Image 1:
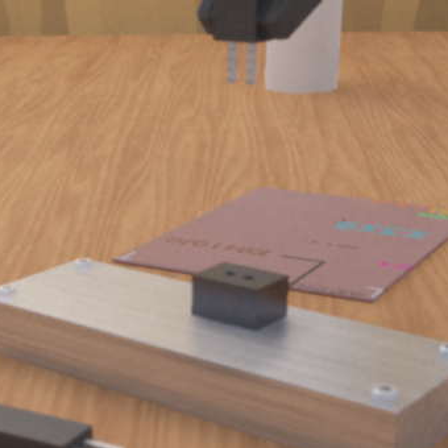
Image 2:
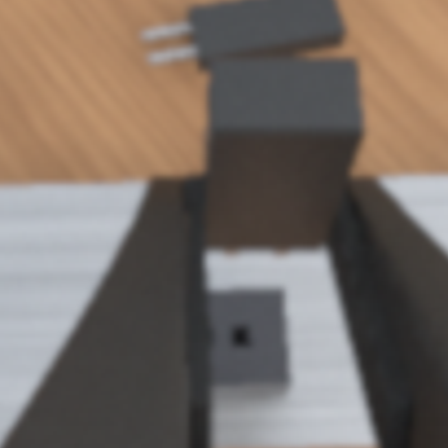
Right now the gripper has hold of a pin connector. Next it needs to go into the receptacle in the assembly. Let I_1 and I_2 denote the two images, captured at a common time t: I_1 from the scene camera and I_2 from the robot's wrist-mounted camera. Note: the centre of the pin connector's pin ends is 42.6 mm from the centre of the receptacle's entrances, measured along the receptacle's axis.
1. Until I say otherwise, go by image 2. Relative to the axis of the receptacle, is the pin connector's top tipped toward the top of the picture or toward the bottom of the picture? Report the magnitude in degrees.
0°

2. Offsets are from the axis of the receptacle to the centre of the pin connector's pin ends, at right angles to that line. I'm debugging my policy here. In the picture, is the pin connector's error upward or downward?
Downward

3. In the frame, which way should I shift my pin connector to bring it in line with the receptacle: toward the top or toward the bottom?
top
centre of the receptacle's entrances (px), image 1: (240, 275)
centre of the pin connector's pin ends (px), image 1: (241, 83)
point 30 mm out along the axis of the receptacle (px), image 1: (243, 143)
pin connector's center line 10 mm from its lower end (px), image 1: (242, 35)
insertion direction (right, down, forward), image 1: [0.02, 0.92, 0.40]
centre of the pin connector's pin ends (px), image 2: (255, 250)
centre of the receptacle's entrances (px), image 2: (222, 336)
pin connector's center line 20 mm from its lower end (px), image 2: (269, 178)
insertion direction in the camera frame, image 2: [0.00, 0.53, 0.85]
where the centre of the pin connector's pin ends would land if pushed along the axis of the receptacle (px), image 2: (236, 346)
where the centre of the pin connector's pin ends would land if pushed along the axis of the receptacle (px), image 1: (237, 272)

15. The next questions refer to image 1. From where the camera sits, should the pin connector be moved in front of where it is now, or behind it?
in front

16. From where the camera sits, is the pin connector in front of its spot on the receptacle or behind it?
behind

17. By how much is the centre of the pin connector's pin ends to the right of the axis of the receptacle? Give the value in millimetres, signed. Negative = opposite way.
-0.6

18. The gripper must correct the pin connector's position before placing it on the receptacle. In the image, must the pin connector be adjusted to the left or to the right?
To the right
